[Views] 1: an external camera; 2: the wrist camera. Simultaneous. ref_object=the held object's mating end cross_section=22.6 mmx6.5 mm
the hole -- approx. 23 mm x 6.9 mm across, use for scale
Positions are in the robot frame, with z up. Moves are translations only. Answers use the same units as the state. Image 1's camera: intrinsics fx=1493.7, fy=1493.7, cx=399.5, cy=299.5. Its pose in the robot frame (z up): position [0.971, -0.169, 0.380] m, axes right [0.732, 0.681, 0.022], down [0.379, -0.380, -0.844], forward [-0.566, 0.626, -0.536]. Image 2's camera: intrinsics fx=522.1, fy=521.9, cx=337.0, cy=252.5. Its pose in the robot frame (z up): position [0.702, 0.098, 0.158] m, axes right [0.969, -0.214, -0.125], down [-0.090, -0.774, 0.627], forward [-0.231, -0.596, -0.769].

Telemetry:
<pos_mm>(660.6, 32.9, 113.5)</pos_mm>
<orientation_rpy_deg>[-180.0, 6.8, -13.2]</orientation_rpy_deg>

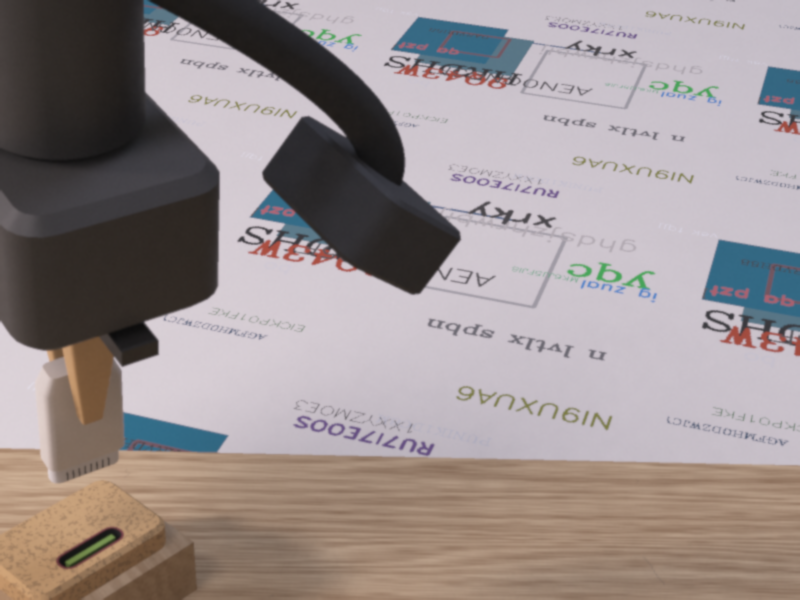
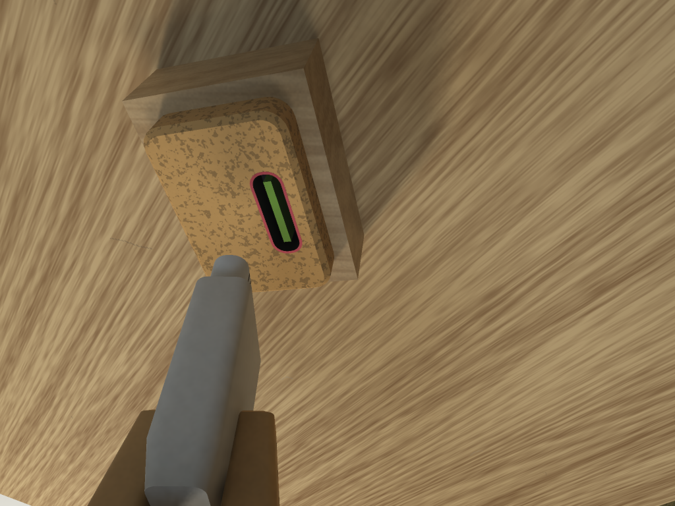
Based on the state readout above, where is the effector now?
(660.6, 32.9, 113.5)

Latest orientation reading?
[-180.0, 6.8, -13.2]

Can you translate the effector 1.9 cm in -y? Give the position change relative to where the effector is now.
(0.0, -19.0, 0.0)

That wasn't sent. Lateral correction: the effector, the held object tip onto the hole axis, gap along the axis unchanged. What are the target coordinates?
(661.5, 31.2, 113.5)
